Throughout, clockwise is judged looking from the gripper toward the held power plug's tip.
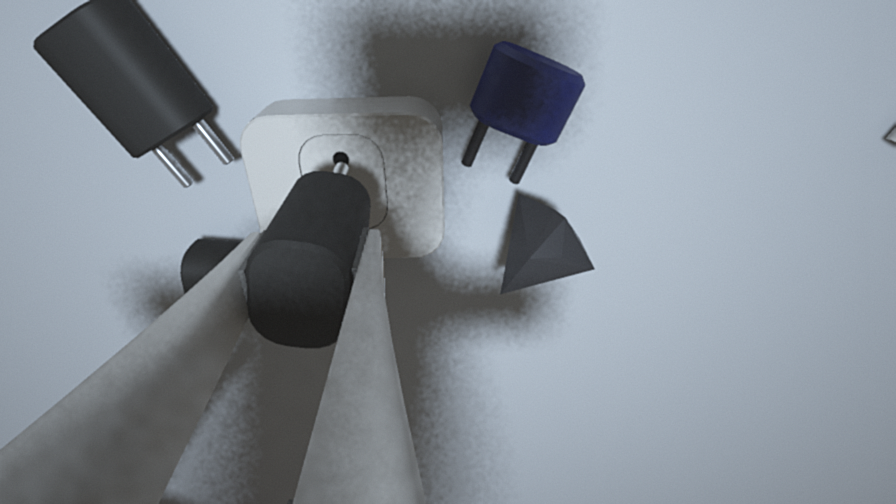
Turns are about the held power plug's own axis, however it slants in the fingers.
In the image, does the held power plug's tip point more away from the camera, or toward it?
Away
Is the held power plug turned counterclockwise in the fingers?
No
